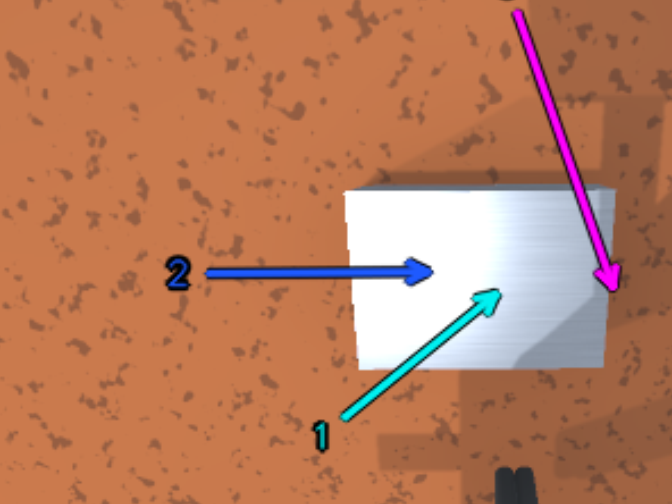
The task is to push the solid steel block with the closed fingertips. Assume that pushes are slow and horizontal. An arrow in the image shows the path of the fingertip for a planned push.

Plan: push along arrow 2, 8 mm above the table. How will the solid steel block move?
It slides along with almost no turn.
